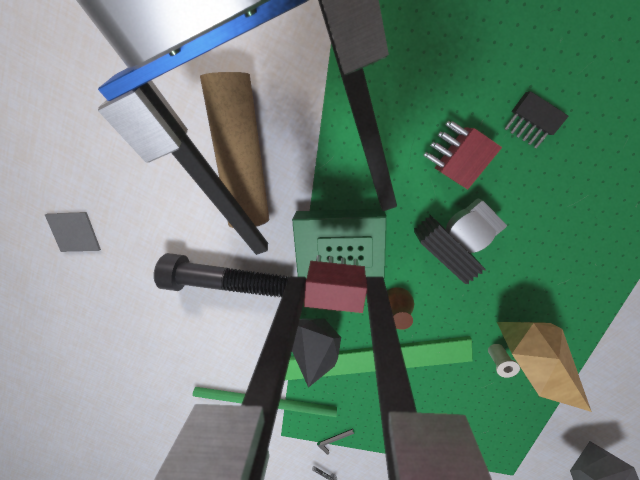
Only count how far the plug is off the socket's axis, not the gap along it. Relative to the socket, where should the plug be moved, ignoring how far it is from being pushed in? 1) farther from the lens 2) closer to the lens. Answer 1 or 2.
1
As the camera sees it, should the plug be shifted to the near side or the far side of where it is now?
the far side
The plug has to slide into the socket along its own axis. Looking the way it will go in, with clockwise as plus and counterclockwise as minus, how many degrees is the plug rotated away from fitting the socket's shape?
+8°
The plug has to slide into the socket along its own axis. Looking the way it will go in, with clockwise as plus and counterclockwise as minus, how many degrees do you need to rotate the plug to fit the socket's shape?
-8°
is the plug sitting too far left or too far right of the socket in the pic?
too far left
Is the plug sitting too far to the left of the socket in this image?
Yes
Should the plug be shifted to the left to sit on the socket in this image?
No
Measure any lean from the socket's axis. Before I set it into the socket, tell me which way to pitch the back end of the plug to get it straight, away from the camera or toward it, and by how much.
Toward the camera by 3°
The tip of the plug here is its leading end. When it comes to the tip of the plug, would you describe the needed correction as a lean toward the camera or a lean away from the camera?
Away
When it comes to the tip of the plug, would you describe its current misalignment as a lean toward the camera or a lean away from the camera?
Toward
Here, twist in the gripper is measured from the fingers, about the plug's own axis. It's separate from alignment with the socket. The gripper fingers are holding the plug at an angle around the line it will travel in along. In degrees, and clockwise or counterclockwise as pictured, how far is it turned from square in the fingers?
7 degrees, clockwise
